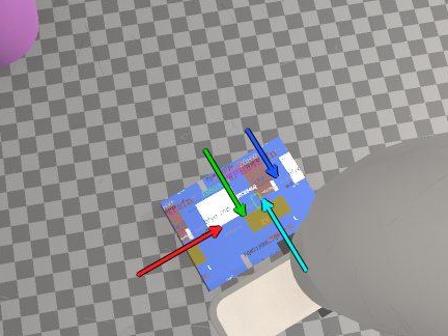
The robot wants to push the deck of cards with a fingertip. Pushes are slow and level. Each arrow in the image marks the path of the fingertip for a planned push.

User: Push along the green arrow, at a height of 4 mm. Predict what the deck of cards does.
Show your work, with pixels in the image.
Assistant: The push goes from (205, 150) to (243, 214).
In the image, it goes mostly down.
The center of mass is at (244, 213).
The push's line passes through the center of mass.
Pushing down, through the center of mass, slides it with almost no turn.
Answer: It slides along with almost no turn.
